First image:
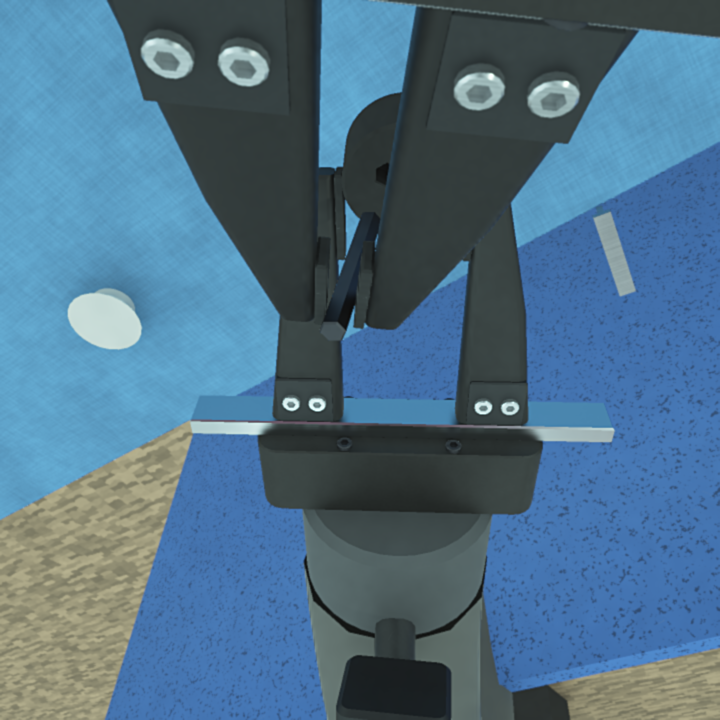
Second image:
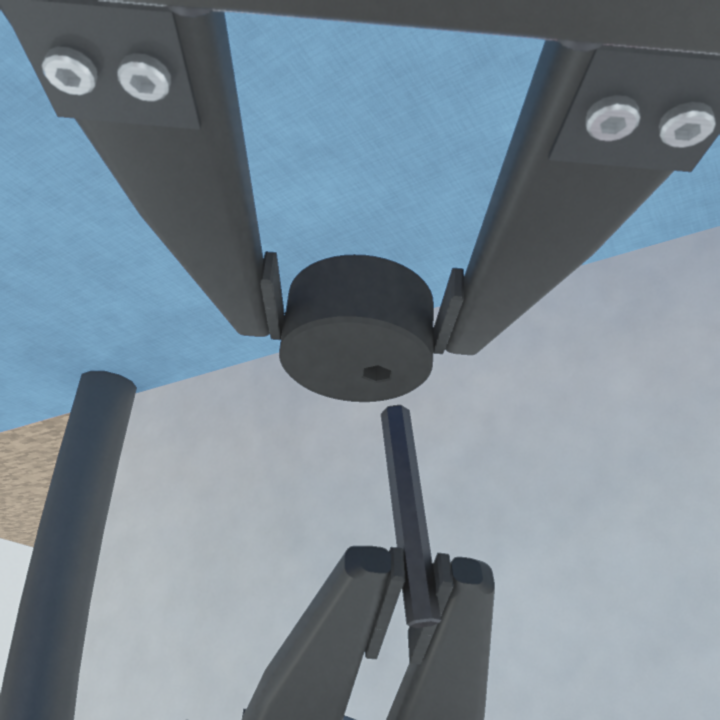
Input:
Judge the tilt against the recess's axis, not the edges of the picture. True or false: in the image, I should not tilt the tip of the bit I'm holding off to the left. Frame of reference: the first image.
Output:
False
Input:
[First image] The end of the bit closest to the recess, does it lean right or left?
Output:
It leans right.
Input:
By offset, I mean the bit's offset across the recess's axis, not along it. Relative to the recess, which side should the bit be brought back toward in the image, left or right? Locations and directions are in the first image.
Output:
Right
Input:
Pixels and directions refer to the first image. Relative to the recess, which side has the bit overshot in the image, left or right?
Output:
Left
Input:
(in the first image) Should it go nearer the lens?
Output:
Yes
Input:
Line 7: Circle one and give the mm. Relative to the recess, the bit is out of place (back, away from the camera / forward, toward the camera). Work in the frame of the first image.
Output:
Back, away from the camera, 5.4 mm
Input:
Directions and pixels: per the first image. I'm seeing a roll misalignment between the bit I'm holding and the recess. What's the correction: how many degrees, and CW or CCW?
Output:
20° CCW
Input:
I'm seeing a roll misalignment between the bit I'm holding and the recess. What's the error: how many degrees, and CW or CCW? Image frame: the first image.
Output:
20° CW
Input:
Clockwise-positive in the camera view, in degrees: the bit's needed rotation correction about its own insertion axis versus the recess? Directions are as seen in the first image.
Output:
-20°
